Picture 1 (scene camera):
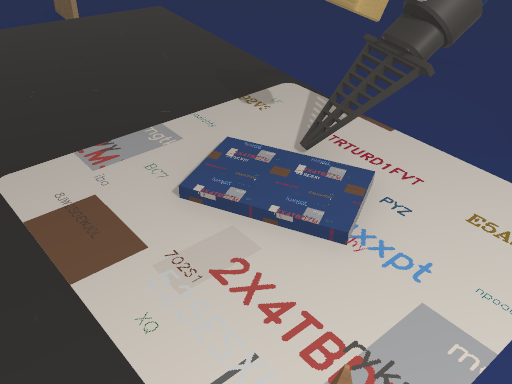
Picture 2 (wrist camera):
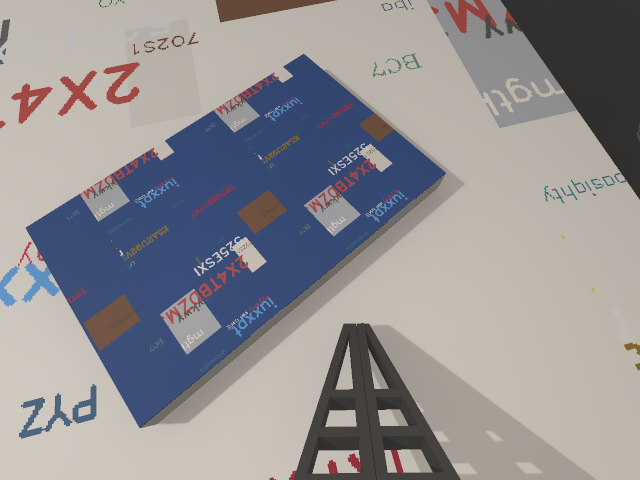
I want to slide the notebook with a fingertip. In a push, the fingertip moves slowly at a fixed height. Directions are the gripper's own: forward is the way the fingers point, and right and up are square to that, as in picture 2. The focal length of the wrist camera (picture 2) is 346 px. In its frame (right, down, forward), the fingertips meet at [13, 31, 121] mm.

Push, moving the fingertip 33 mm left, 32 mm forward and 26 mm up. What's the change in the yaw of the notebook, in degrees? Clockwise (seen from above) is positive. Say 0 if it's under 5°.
0

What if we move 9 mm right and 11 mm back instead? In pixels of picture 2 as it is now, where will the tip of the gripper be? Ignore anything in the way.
[387, 351]
